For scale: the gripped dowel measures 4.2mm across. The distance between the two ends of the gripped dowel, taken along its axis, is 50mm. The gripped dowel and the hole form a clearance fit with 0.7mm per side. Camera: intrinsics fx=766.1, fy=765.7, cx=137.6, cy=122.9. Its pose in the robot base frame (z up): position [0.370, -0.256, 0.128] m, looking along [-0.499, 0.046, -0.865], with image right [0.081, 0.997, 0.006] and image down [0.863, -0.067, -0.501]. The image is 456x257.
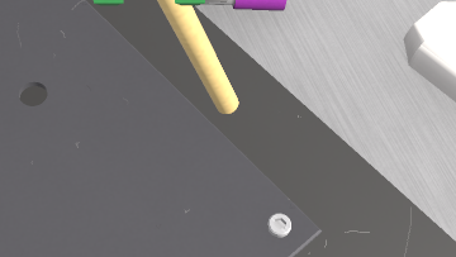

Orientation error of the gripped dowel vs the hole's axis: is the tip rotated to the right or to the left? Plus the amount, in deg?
20 deg right

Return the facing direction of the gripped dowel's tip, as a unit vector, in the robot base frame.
[0.00, 0.35, -0.94]

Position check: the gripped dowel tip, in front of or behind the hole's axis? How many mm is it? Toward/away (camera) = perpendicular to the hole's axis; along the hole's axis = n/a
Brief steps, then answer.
Tip at [227, 104], hole at [33, 93]
Gap along the axis ≈ 6.7 mm
Pushed straight in, it lands at [223, 122]
Its miss has a component of 30.3 px toward the viewer
Scale that way ≈ 4.4 px/mm
Offset = 30.3 / 4.4 = 6.9 mm
Answer: 6.9 mm in front

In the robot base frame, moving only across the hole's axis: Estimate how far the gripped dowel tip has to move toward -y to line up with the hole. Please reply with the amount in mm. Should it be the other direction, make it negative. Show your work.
Move to the right ≈ -37.0 mm, along [0.06, 1.00, 0.00]
Move away from the viewer ≈ 6.9 mm, along [-1.00, 0.06, 0.00]
y: -37.0 × 1.0 + 6.9 × 0.06 = -36.6 mm
Answer: 36.6

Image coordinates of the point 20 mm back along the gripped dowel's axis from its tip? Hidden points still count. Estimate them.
[197, 46]

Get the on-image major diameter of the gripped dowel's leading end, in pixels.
23

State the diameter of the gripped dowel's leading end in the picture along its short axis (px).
19

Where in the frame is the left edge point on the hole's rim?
[18, 94]

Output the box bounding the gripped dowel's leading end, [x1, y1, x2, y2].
[216, 94, 238, 114]

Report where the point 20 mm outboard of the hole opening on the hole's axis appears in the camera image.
[20, 32]

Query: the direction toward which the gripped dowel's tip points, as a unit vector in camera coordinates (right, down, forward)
[0.34, 0.45, 0.83]

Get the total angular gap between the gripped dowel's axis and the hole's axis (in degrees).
20
